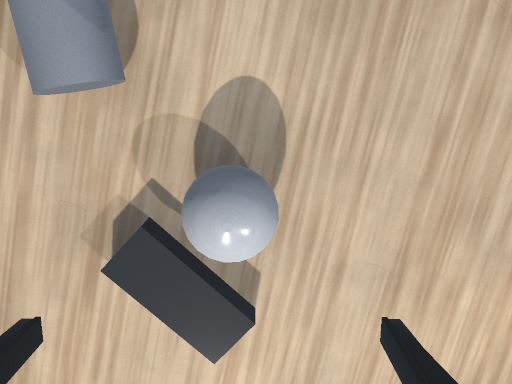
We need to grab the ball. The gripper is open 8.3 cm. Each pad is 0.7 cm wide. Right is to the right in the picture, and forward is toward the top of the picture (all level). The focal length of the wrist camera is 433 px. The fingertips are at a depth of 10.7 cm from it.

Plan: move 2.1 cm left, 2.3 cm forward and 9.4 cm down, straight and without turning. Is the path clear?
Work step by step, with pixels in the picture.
Path of the gripper's tip: (212, 328) to (184, 174)
Height above the table: 13.2 cm to 3.8 cm
Nothing is in the way.
Answer: Yes.
